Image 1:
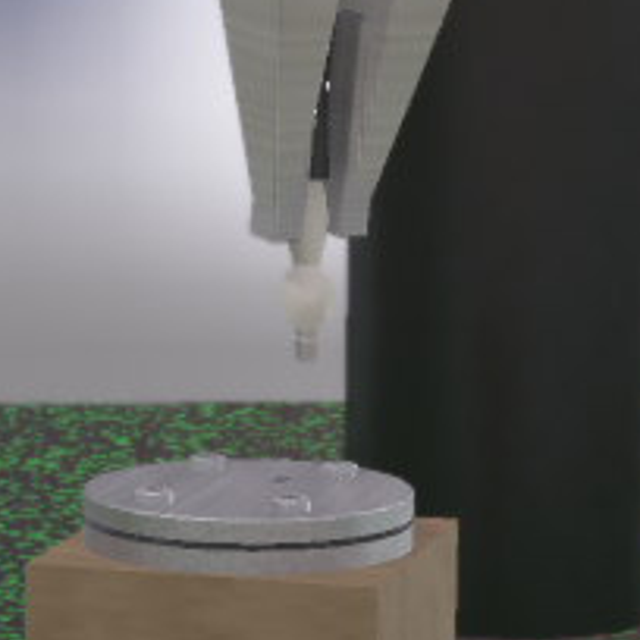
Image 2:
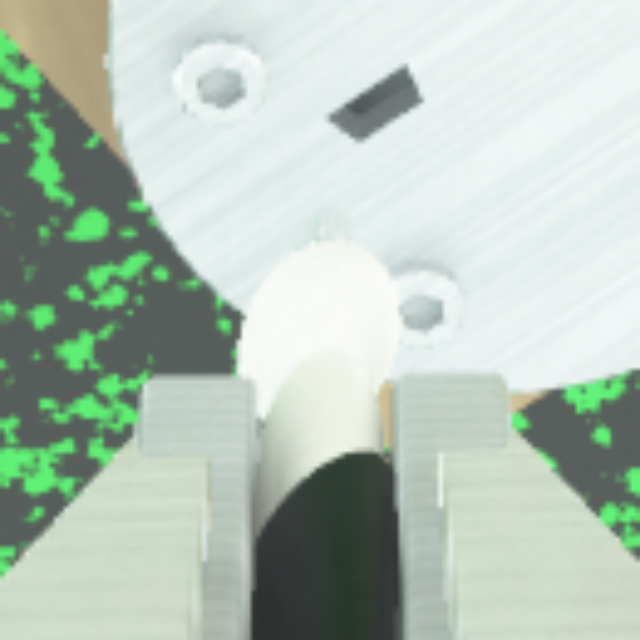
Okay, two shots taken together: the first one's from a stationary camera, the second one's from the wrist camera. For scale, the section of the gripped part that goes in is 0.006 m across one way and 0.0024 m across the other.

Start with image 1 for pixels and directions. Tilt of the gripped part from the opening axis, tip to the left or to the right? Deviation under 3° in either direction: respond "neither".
neither
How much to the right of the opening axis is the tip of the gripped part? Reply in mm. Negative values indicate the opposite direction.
4
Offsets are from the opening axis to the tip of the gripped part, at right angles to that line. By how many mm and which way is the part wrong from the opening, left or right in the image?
4 mm right
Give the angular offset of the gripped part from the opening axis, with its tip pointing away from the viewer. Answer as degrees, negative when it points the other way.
0
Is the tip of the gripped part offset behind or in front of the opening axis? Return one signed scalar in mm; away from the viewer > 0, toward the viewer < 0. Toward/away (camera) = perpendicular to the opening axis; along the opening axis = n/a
1
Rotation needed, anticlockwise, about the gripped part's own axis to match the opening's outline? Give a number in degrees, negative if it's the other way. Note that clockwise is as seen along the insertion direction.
-28
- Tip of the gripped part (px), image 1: [304, 359]
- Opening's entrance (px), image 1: [279, 479]
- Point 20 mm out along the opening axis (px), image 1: [280, 360]
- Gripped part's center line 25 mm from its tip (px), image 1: [307, 208]
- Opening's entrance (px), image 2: [378, 106]
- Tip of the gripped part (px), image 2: [320, 242]
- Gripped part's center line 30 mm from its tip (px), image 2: [318, 549]
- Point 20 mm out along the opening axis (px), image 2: [383, 262]
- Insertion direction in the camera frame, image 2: [-0.10, -0.41, 0.90]
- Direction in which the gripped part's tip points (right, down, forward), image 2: [-0.10, -0.41, 0.90]
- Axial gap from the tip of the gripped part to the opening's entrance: 20 mm
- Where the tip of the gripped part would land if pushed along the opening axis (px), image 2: [321, 88]
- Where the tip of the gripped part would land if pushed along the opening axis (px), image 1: [303, 478]
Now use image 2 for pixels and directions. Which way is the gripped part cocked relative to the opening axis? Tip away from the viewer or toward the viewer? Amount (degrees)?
0°
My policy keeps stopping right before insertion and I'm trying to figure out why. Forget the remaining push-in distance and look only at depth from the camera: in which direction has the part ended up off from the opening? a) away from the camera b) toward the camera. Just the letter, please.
b
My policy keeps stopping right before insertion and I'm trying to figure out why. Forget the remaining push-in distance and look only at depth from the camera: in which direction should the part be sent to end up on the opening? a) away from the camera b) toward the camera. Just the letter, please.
a
